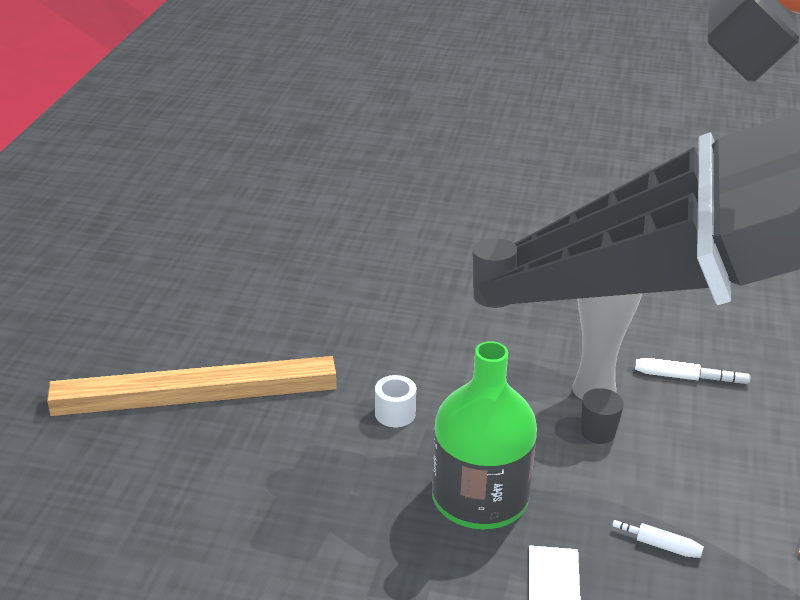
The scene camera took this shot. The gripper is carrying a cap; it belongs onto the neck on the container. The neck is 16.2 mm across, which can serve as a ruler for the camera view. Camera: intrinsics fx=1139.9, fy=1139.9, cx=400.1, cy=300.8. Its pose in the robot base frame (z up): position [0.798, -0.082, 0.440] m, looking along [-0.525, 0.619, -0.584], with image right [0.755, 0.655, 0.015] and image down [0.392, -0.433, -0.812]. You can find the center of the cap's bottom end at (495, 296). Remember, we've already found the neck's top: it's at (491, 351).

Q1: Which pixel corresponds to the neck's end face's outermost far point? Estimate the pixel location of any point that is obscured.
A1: (492, 341)
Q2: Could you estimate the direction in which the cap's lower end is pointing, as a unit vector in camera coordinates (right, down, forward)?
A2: [0.05, 0.84, 0.53]
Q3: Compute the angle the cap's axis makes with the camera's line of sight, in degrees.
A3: 58 deg
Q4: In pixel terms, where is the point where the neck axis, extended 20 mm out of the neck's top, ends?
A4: (494, 318)
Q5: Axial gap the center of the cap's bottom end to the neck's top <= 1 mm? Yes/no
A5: No
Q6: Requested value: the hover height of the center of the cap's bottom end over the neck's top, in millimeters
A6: 35 mm
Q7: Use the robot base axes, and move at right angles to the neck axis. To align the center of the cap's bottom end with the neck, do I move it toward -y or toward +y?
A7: +y
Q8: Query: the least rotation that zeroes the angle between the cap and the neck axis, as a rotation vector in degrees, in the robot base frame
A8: [0, 5, 0]
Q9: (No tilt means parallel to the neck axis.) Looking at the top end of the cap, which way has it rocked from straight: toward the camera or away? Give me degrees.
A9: Away from the camera, 3°
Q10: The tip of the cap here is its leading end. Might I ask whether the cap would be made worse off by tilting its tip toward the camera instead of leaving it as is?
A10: Yes
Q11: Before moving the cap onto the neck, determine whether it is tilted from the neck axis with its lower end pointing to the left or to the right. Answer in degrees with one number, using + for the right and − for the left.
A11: 4
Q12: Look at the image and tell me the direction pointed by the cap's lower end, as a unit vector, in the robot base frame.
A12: [0.09, 0.00, -1.00]
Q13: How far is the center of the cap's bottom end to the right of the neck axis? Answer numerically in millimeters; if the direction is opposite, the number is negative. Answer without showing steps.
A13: 0
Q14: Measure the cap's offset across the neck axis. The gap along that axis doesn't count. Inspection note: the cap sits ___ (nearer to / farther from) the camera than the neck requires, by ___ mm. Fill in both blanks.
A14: Nearer to, 4 mm
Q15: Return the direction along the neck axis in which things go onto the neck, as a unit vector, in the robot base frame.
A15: [0.00, 0.00, -1.00]
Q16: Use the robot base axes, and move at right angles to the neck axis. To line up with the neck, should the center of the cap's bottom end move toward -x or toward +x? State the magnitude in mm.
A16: -x, 2 mm
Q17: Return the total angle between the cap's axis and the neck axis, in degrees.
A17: 5 deg
